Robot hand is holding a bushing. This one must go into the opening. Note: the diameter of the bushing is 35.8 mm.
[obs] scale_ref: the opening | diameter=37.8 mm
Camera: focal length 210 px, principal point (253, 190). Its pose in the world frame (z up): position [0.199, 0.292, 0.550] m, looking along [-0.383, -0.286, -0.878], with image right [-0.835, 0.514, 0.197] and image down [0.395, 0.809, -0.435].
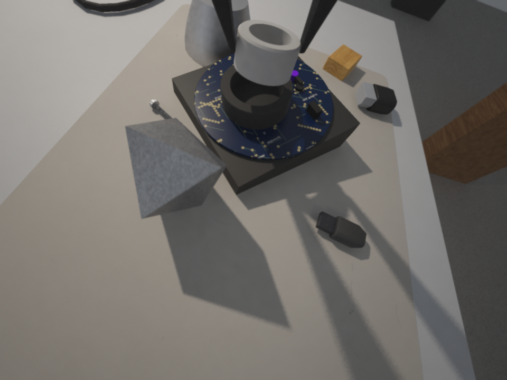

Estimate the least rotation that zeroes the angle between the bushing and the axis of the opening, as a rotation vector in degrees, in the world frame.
[-6, 13, 1]
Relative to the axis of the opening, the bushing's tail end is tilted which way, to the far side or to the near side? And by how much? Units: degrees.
Far side, 12°
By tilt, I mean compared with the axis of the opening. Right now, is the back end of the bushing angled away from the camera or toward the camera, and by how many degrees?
Away from the camera, 12 degrees
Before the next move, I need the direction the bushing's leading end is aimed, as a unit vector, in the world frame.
[0.07, 0.10, -0.99]
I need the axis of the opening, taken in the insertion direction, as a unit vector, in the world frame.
[-0.16, 0.00, -0.99]
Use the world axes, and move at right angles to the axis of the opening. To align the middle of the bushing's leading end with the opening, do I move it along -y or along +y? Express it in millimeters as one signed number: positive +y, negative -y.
-5.9
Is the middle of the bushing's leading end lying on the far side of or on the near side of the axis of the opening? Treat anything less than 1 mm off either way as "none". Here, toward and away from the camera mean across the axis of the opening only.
Near side
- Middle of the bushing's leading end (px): (262, 68)
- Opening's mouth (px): (257, 84)
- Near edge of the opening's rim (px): (254, 105)
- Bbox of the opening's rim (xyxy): [230, 65, 283, 105]
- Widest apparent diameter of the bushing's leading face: 58 px
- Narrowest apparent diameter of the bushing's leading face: 29 px
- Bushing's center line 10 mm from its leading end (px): (266, 51)
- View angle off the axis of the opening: 48°
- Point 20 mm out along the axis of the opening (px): (259, 57)
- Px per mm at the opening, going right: 1.4
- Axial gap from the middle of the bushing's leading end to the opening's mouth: 16.9 mm
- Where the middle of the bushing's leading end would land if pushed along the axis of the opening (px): (260, 90)
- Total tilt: 14°
